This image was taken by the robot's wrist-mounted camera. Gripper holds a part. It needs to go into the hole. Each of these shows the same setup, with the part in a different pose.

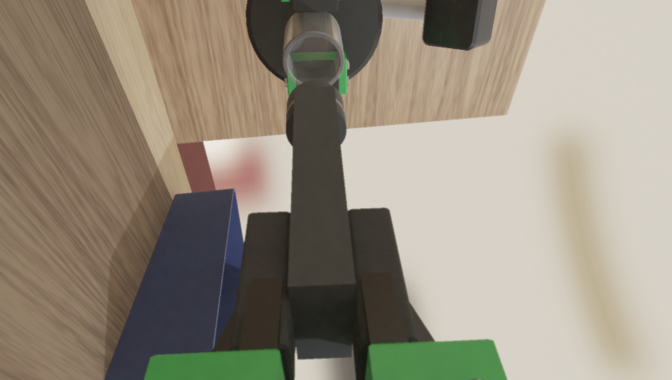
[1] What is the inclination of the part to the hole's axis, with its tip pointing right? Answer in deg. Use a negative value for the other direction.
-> 0
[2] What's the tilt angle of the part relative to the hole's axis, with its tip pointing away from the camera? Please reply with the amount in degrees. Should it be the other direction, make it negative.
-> 0
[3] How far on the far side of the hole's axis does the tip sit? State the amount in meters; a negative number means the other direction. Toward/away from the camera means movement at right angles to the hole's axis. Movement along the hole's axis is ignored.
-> 0.0000

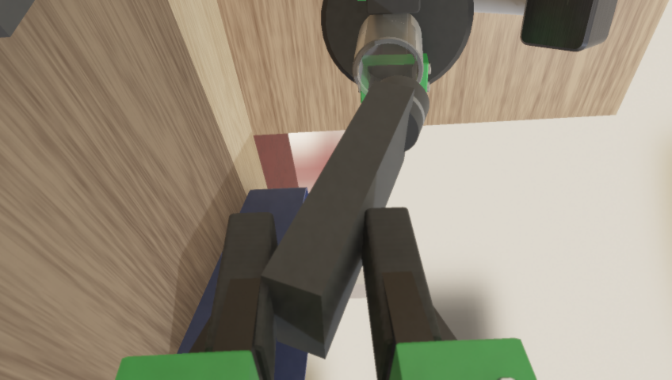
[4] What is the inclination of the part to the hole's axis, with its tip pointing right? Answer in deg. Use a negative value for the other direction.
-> 14
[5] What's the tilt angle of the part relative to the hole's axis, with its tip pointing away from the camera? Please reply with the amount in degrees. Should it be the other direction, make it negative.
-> -1
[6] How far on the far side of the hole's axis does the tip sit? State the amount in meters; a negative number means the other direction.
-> 0.0022

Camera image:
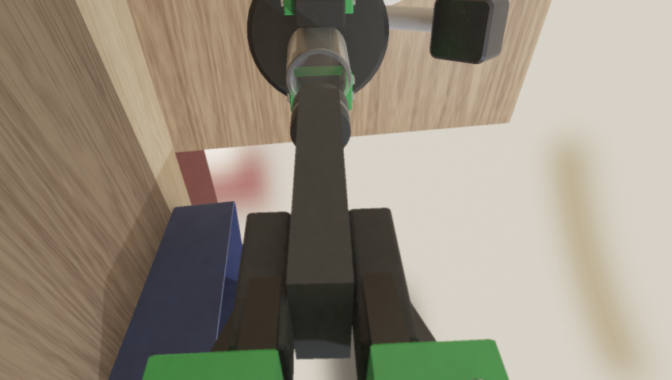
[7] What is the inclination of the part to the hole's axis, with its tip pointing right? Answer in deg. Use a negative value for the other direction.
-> 1
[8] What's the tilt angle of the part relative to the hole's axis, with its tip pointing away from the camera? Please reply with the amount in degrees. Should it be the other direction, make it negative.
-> 0
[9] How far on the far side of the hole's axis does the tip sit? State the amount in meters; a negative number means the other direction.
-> 0.0001

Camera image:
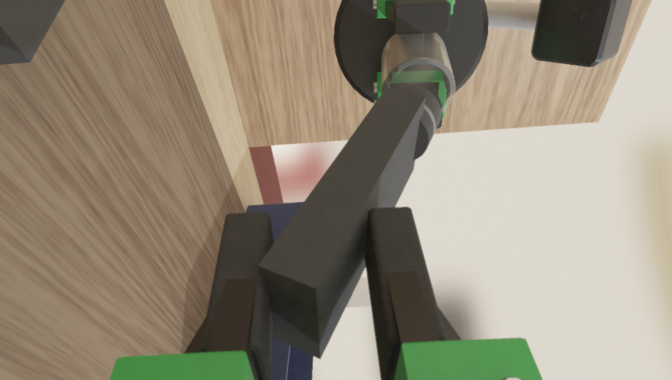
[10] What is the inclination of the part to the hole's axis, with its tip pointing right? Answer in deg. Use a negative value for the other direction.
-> 20
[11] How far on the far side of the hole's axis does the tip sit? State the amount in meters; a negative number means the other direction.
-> 0.0007

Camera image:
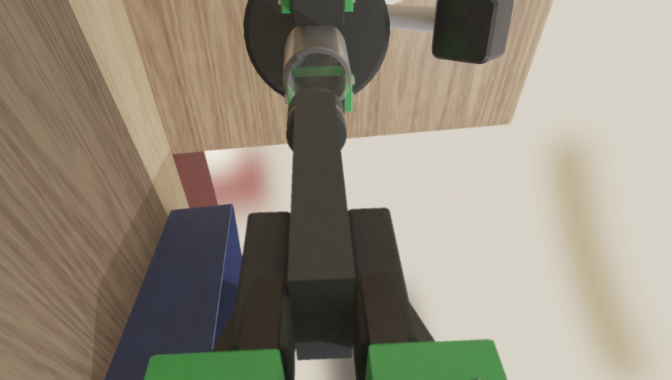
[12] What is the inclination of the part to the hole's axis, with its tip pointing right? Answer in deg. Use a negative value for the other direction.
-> 0
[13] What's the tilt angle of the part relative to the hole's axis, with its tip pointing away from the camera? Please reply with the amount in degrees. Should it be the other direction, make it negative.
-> 2
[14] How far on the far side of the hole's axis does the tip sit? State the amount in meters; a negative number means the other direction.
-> 0.0045

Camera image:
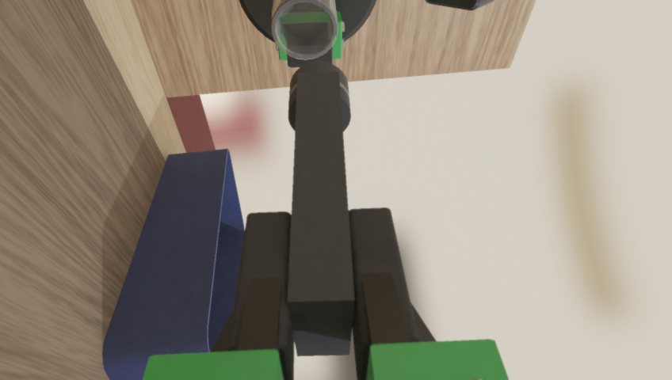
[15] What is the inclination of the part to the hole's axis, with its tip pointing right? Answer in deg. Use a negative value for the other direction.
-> 1
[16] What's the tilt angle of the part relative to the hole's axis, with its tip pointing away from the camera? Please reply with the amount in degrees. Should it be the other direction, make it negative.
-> 0
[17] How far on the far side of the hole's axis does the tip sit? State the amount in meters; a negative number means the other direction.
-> 0.0030

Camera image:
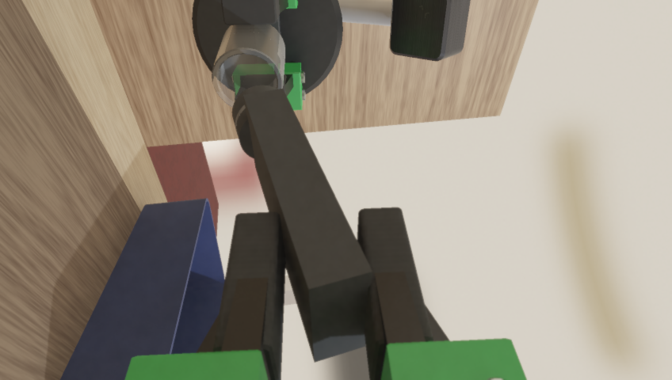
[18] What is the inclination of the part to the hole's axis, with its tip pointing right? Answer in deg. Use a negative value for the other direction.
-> -15
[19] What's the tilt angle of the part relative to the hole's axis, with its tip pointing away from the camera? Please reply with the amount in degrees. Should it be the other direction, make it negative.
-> 5
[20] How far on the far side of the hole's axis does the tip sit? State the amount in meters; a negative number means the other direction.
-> 0.0020

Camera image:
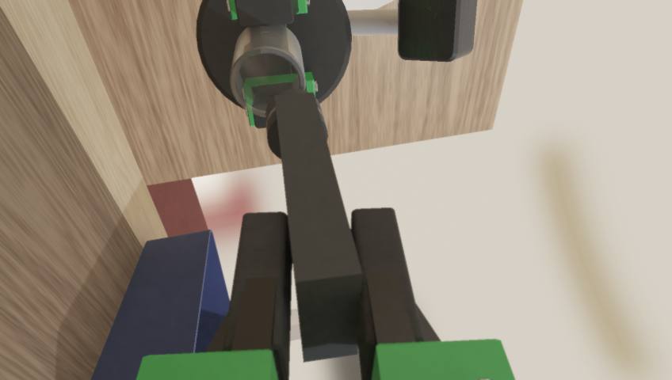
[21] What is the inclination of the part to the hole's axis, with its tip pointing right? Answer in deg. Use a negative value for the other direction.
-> -2
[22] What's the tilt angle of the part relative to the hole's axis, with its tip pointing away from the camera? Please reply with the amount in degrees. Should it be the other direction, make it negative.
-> -1
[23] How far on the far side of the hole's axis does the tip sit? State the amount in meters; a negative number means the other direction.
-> 0.0092
